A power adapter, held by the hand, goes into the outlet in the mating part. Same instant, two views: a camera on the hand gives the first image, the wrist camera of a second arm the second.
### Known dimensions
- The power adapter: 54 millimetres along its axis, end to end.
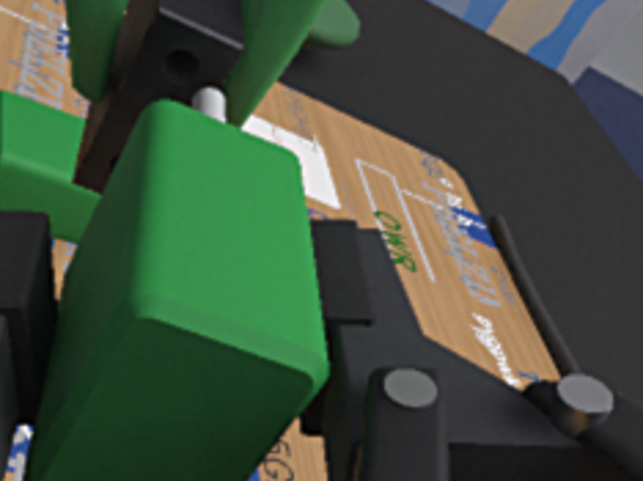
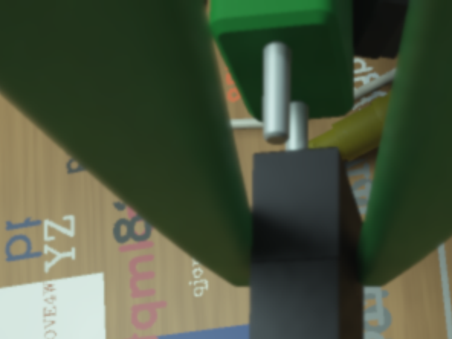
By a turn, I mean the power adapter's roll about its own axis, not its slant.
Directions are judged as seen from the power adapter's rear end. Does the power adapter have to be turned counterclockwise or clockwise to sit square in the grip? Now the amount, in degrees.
Counterclockwise, 24°

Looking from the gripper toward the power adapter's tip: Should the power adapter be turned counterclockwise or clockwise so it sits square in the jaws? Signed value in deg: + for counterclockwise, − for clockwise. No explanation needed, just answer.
24

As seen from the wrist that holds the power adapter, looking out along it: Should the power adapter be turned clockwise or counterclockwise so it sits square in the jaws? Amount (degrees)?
Counterclockwise, 24°

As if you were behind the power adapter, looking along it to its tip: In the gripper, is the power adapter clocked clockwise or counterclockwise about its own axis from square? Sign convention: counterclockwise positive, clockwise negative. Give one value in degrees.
-24
